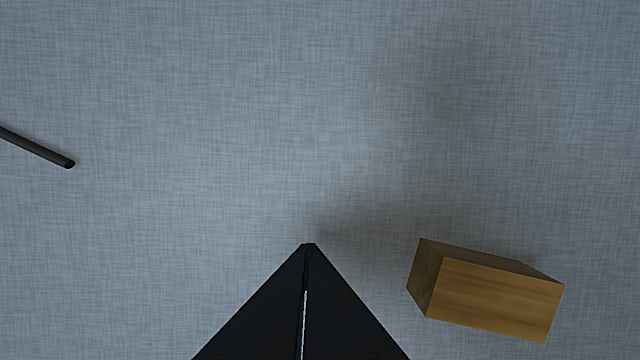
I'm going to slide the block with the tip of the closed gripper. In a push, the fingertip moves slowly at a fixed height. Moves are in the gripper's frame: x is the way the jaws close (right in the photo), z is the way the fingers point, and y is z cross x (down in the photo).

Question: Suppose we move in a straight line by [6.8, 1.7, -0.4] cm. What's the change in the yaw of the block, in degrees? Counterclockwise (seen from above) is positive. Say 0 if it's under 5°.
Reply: 0

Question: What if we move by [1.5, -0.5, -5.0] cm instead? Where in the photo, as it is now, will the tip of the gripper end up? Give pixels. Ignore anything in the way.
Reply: [348, 324]
